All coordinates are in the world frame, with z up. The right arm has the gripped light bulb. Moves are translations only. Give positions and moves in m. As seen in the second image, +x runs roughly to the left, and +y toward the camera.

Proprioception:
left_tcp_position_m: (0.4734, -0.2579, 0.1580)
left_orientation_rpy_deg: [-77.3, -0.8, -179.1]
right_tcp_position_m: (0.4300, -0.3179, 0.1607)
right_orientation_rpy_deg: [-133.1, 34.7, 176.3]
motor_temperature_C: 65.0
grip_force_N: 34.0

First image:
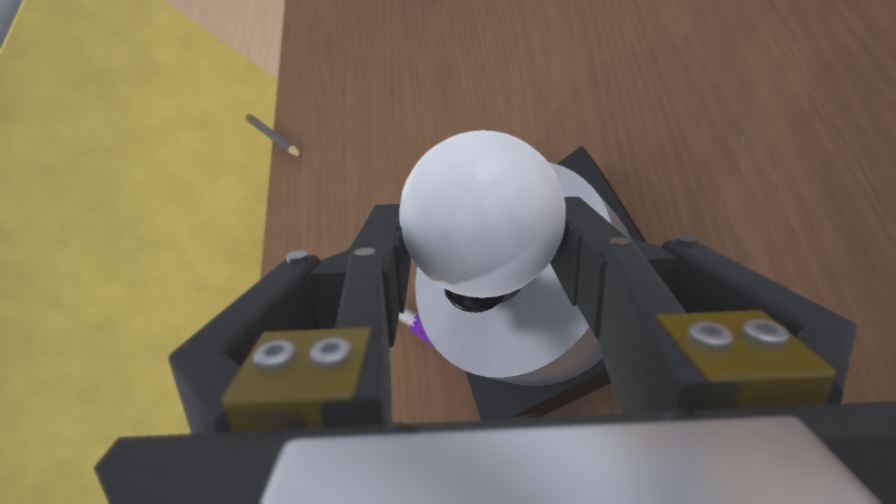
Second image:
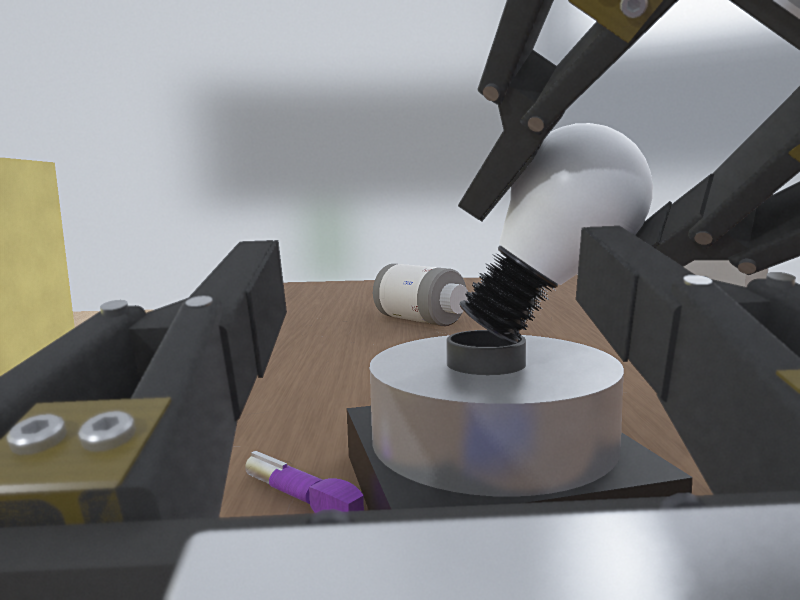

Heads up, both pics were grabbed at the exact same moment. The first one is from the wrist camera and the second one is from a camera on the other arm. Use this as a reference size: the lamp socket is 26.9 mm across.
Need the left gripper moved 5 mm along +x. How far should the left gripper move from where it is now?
(0.0050, 0.0000, 0.0000)
